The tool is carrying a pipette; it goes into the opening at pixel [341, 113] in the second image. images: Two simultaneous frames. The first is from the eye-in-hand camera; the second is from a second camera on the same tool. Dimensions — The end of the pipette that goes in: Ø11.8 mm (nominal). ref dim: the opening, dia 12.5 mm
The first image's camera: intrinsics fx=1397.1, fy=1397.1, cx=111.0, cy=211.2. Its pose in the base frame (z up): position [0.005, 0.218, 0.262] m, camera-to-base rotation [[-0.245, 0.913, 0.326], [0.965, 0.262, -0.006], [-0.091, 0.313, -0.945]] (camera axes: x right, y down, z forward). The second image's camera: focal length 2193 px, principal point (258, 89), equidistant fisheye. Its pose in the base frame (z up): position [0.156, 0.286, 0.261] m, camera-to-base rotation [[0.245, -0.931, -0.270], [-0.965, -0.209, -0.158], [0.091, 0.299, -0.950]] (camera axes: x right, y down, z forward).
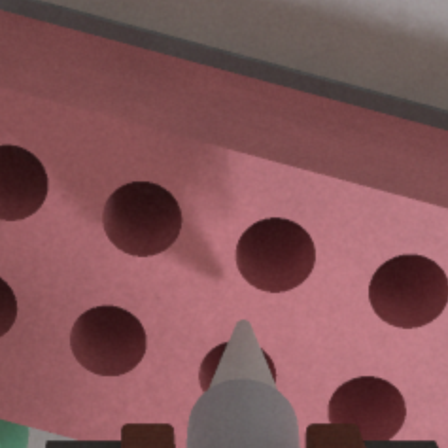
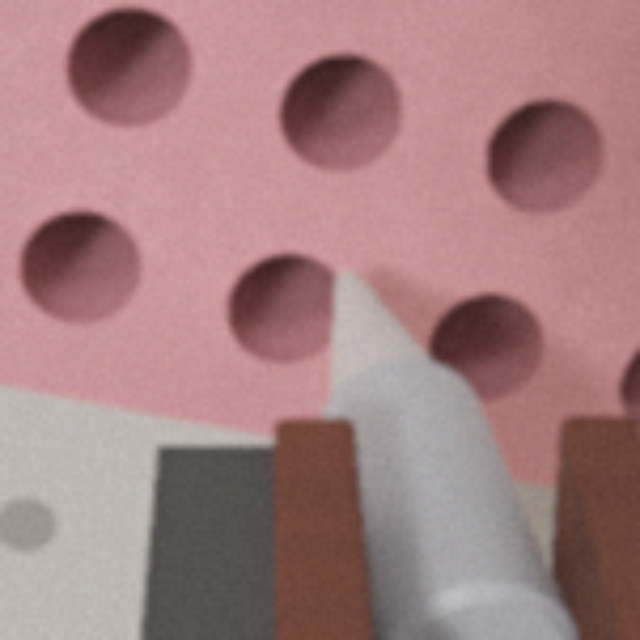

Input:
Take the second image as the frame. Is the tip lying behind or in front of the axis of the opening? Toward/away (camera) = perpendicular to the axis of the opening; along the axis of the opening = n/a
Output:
Behind

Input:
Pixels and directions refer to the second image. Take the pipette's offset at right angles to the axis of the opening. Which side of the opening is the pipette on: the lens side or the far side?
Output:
the far side
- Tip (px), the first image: (243, 326)
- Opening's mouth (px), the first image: (237, 376)
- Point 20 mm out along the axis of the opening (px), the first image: (236, 434)
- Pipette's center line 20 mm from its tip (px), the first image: (243, 384)
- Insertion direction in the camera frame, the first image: [0.09, -0.31, 0.95]
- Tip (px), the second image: (348, 281)
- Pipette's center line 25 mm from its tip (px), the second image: (385, 393)
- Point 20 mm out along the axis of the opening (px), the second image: (369, 182)
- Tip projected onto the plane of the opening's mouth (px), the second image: (333, 239)
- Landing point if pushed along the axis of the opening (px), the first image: (243, 299)

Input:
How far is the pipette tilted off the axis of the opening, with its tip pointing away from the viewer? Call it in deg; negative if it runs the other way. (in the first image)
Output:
0

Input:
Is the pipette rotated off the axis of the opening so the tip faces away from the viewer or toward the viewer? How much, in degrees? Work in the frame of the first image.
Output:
0°
